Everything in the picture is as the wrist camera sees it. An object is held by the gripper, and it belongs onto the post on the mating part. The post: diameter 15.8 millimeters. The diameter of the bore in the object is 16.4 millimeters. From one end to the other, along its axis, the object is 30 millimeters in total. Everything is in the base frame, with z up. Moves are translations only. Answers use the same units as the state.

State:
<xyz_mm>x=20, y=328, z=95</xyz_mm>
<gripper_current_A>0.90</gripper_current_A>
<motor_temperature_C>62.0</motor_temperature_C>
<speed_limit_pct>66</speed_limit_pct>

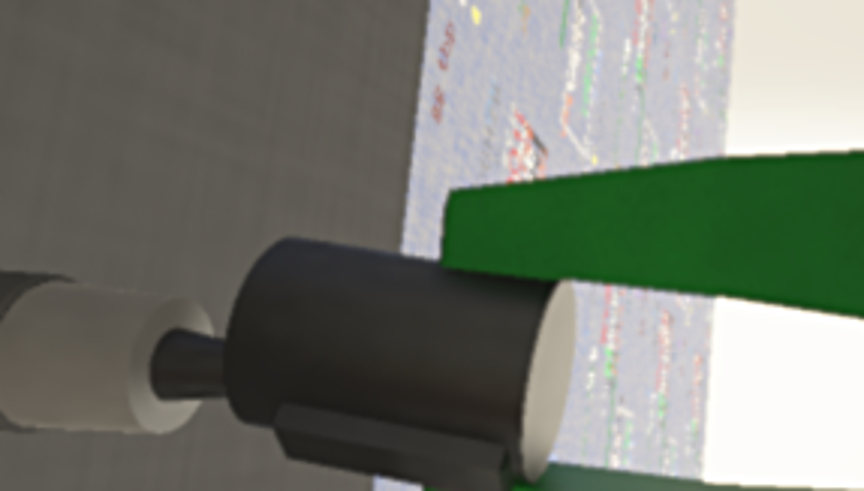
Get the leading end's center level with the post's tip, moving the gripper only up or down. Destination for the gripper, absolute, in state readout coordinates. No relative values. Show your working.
Now at x=20, y=328, z=95
Move by x=0, y=0, z=-1
x: 20 + 0 = 20
y: 328 + 0 = 328
z: 95 - 1 = 94
Answer: x=20, y=328, z=94

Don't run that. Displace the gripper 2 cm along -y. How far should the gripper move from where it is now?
x=0, y=-20, z=0

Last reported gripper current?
0.90 A
